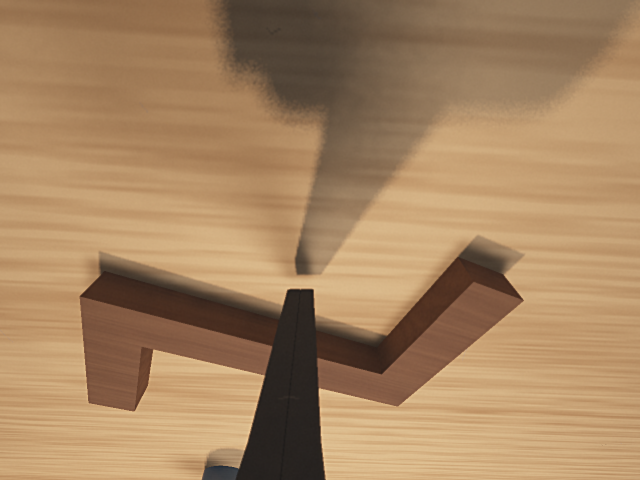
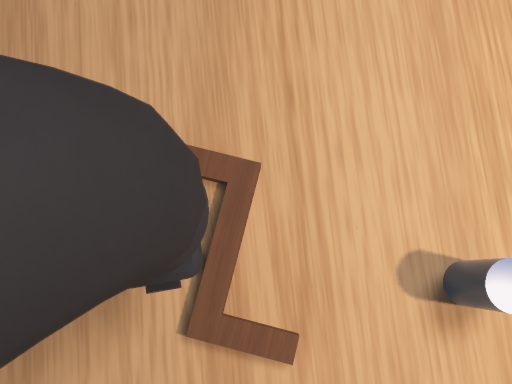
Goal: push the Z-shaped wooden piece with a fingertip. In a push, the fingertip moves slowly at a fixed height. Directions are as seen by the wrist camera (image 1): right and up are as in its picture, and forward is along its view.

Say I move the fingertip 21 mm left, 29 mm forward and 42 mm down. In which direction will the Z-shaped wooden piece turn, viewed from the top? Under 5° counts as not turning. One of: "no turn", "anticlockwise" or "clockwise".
no turn

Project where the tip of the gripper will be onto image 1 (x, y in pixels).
(263, 366)

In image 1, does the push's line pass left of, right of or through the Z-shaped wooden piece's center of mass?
Through it

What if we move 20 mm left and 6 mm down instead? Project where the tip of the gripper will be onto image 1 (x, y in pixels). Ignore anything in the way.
(253, 308)
